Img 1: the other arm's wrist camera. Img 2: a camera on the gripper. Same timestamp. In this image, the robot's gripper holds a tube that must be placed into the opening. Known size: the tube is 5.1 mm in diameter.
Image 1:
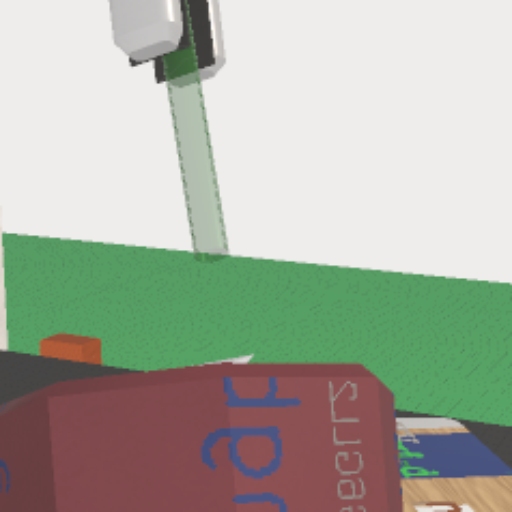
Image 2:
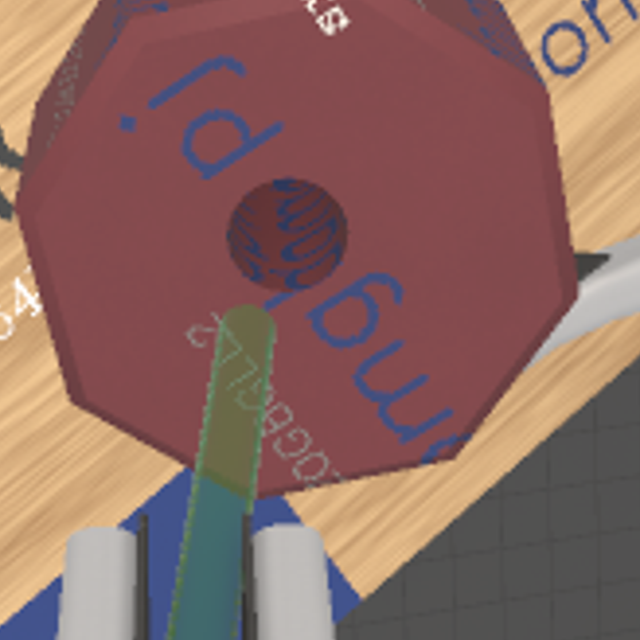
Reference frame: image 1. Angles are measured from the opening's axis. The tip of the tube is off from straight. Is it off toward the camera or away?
toward
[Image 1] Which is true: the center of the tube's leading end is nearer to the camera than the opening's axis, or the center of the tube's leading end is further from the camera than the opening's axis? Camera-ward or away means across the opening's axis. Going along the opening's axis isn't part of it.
further
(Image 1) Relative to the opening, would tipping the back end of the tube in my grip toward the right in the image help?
Yes
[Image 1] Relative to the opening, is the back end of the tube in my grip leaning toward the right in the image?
No
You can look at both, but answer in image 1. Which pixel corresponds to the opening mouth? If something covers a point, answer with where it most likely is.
(214, 390)
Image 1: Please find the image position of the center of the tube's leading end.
(211, 255)
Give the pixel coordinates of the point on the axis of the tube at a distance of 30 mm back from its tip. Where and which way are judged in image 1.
(181, 68)
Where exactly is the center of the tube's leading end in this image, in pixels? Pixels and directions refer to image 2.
(247, 329)
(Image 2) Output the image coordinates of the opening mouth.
(287, 235)
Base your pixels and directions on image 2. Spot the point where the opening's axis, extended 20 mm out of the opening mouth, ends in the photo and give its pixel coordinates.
(298, 317)
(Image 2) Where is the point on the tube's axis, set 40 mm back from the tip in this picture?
(204, 616)
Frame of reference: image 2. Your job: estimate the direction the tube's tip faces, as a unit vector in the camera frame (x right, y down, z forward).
[0.08, -0.56, 0.82]
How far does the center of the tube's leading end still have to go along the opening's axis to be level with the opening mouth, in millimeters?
20.3 mm
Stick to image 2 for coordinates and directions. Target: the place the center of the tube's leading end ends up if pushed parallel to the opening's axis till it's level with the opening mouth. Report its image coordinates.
(241, 245)
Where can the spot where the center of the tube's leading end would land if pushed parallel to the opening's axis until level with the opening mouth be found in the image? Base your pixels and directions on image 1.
(222, 394)
